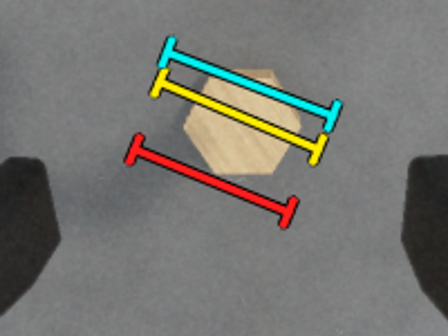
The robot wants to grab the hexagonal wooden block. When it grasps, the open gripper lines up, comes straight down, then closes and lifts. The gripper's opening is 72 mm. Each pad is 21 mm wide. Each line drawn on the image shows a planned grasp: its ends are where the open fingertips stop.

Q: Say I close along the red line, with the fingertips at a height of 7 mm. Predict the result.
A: It slips out as the fingers close.
